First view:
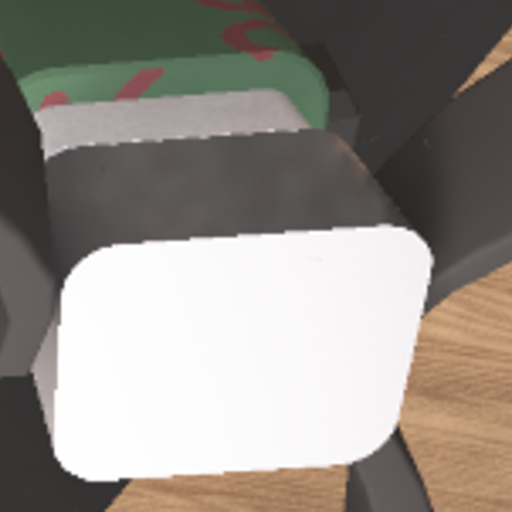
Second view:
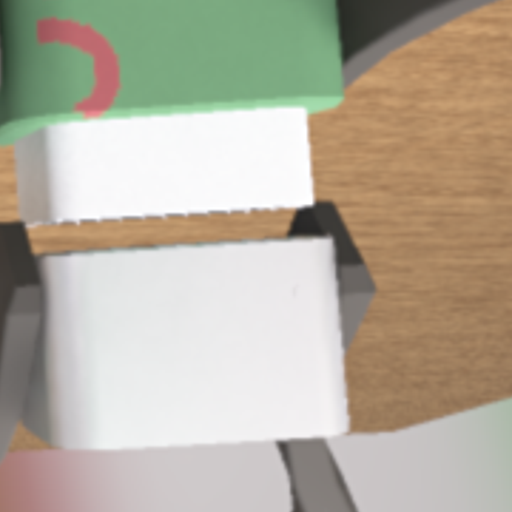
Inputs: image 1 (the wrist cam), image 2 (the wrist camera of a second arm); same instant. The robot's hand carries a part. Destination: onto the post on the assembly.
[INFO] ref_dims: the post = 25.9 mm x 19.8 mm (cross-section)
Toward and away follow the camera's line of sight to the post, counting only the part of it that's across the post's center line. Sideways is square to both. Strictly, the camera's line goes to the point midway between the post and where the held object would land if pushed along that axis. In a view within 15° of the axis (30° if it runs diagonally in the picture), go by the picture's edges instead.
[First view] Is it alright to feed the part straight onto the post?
Yes. It's lined up and straight, so slide it straight on.
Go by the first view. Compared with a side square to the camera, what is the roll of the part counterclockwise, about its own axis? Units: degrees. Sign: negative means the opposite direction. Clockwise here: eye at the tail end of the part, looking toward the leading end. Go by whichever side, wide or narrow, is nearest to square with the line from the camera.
-27.4
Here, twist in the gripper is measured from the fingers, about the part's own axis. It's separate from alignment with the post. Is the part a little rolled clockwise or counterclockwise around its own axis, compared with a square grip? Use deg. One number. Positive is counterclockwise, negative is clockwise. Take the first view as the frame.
0.0
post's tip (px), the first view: (173, 236)
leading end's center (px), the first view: (180, 252)
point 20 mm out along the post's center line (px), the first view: (227, 347)
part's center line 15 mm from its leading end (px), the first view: (222, 335)
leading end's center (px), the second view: (159, 245)
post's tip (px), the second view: (156, 216)
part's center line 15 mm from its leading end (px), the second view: (170, 388)
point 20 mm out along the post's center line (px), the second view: (171, 406)
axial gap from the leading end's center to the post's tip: 3.1 mm
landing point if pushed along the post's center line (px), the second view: (156, 216)
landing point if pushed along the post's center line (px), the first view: (173, 236)
